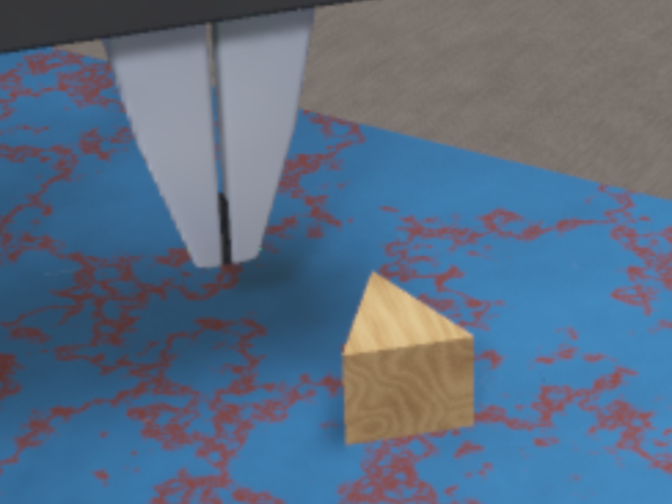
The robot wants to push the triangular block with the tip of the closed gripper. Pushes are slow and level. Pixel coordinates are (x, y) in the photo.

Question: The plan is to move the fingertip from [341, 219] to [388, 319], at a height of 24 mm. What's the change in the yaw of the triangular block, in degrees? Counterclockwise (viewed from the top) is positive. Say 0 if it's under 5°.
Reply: 0
